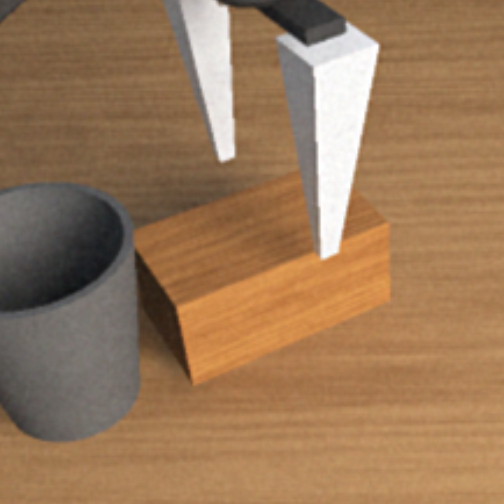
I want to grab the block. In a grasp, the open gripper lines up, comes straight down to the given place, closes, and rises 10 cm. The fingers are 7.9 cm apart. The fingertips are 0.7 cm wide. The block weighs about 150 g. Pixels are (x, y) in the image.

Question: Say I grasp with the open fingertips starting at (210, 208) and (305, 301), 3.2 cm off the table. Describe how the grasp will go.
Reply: It's held firmly, and lifts cleanly.
